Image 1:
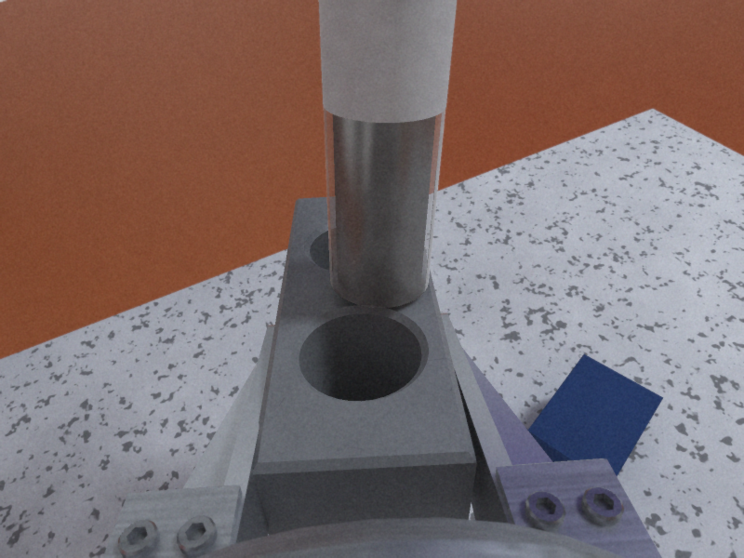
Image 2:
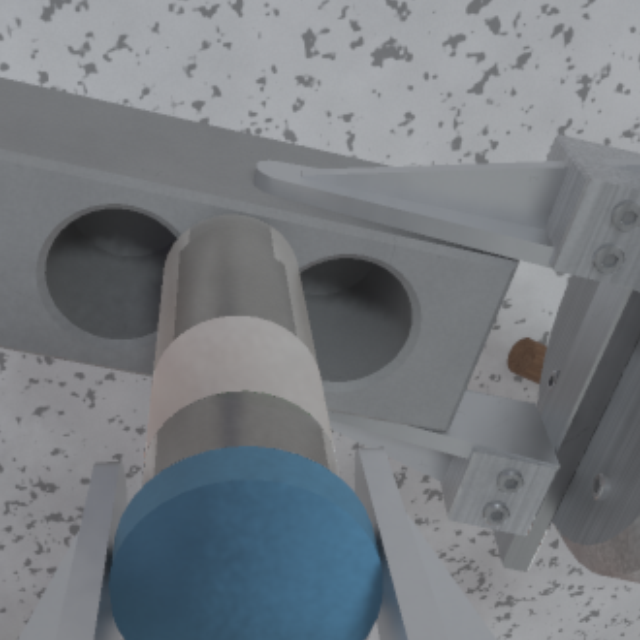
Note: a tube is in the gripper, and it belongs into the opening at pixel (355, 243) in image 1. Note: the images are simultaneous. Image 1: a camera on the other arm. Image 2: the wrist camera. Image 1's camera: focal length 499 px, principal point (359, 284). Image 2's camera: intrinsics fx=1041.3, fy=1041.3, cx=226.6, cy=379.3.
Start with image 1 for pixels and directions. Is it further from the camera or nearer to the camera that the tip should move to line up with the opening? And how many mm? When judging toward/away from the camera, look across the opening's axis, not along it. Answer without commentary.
Further, 19.2 mm
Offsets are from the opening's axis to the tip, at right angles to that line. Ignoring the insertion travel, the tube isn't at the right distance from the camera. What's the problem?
It's too close to the camera.
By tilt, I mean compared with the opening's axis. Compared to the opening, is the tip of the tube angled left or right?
Left.
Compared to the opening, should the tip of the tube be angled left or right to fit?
Right.
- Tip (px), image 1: (379, 281)
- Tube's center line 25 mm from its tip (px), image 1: (381, 185)
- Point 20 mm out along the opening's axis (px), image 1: (351, 175)
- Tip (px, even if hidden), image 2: (231, 277)
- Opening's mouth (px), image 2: (117, 279)
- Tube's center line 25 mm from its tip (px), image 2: (234, 339)
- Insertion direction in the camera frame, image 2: [-0.02, -0.52, 0.85]
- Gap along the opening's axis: 0.8 mm
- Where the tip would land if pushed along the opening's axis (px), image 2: (231, 275)
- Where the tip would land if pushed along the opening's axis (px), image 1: (379, 283)
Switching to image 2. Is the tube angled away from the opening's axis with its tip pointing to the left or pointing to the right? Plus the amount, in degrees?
Right, 1 degree
